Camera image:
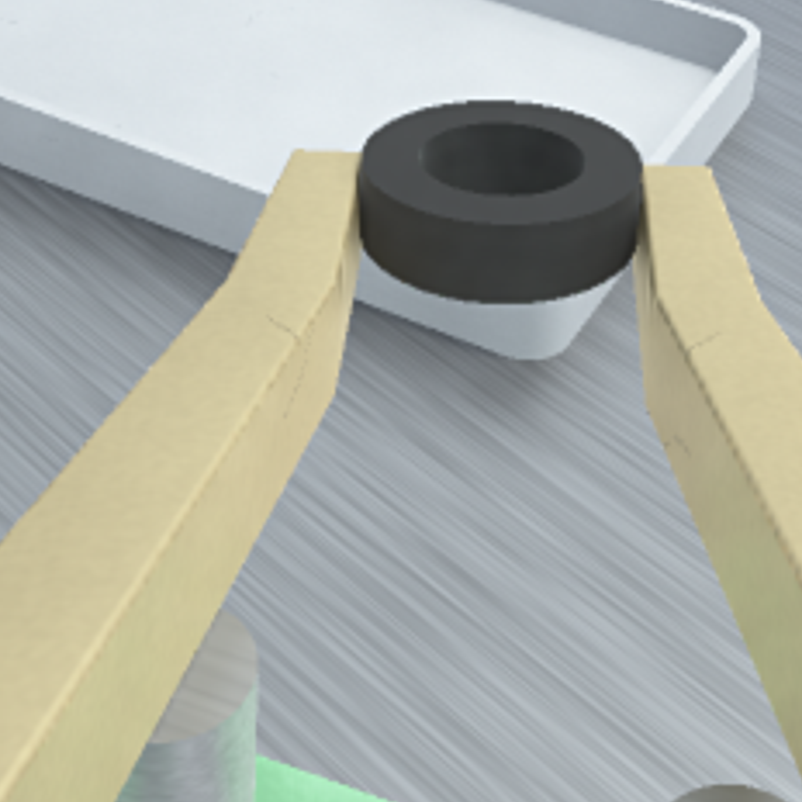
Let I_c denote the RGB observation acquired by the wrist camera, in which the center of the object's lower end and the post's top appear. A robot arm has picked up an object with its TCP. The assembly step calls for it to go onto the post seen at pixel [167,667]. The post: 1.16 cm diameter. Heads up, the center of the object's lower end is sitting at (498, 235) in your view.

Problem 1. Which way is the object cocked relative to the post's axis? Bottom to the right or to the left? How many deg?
1° right
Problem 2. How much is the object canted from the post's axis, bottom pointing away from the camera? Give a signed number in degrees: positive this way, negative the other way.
-8
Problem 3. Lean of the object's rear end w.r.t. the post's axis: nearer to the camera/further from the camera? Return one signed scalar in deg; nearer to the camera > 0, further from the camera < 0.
-8
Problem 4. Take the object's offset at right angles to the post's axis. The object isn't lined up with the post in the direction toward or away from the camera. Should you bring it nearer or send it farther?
Nearer
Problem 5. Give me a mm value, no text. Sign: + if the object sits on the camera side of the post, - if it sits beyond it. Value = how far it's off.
-38.0
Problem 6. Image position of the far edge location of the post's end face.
(177, 598)
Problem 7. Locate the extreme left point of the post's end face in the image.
(75, 667)
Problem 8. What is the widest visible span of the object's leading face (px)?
277
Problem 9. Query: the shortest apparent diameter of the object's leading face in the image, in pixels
133
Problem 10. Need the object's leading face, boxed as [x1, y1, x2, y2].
[359, 173, 636, 306]
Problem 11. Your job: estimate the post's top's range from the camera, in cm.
13.3 cm
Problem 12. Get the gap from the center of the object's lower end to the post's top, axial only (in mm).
7.2
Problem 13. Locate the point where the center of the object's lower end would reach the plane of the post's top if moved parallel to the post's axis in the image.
(492, 304)
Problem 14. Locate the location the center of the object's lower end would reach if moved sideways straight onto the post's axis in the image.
(166, 587)
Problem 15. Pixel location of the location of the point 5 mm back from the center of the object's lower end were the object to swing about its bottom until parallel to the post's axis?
(503, 185)
